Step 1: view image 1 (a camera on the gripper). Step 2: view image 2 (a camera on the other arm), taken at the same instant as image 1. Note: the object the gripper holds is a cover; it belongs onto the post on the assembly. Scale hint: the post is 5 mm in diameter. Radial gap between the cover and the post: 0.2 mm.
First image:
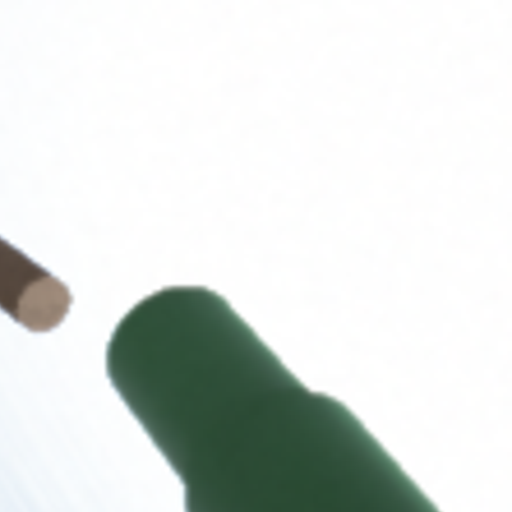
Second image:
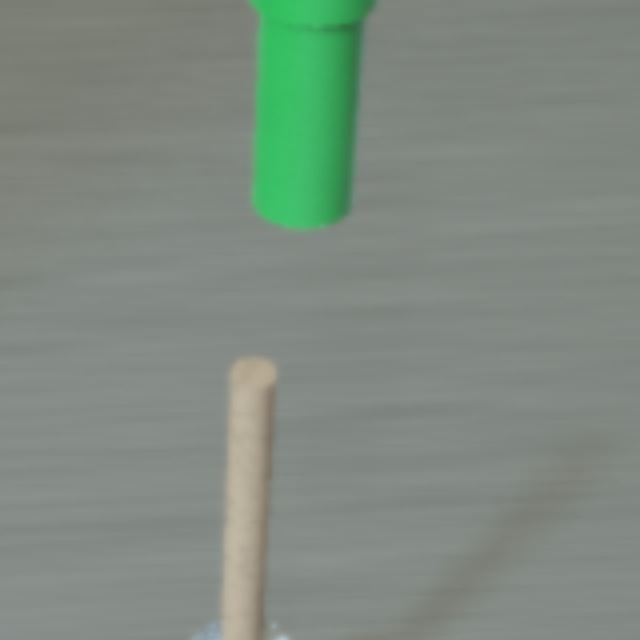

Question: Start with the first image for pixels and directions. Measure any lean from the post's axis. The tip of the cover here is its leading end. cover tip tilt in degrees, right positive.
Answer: 7
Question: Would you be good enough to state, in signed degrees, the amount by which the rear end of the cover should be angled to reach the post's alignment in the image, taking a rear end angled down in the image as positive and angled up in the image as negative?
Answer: -4°
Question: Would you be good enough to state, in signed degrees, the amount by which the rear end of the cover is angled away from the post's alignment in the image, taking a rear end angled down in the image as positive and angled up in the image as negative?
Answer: +4°
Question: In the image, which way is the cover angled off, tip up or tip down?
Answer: Tip up
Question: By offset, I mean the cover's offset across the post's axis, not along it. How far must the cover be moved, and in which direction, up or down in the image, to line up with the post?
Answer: 4 mm down
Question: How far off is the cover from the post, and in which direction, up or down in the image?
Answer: 4 mm up
